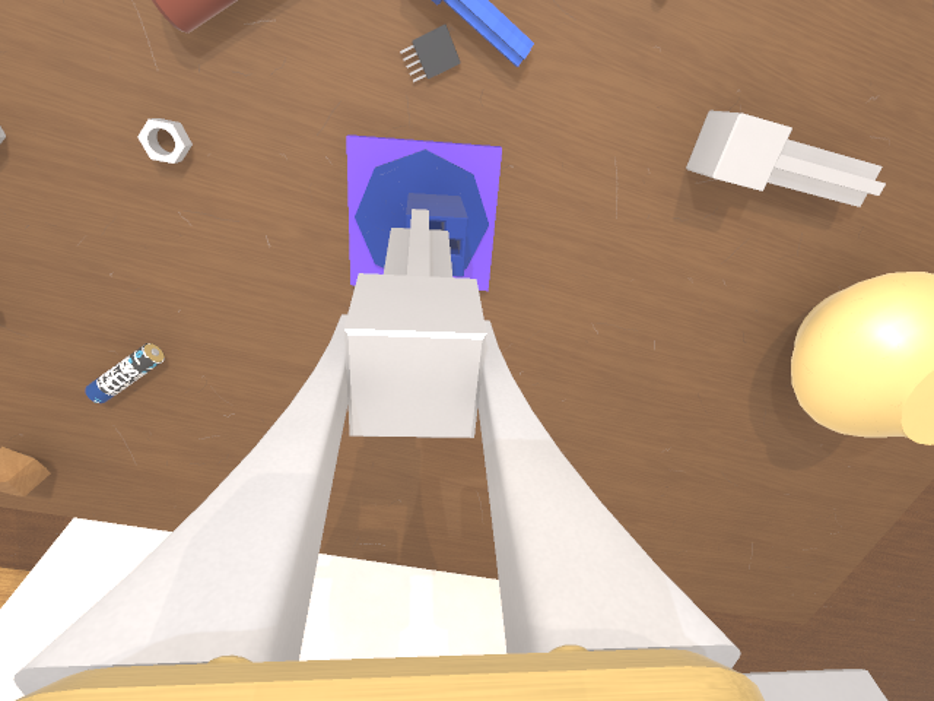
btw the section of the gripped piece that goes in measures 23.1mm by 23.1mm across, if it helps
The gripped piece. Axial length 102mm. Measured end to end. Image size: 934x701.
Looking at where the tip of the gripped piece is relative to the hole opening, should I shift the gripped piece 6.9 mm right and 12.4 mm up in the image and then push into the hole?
No. That move goes the wrong way. Swing the gripped piece's back end 5.9° up in the image, pivoting on its tip. Shift the gripped piece 6.9 mm right and 12.4 mm down in the image. Then slide it straight in.

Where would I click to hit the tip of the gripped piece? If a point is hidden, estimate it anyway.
(419, 237)

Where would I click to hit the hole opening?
(435, 246)

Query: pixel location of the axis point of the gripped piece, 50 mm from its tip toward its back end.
(417, 292)

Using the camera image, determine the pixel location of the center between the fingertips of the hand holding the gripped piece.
(416, 333)

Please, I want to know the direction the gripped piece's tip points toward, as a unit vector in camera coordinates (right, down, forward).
[-0.07, -0.54, 0.84]

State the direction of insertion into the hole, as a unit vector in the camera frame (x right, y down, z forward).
[-0.09, -0.45, 0.89]

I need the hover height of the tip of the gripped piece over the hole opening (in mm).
28.5 mm

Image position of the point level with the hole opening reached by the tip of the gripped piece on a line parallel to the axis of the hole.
(419, 220)

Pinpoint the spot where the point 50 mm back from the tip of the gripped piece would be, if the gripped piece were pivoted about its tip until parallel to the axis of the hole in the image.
(419, 278)
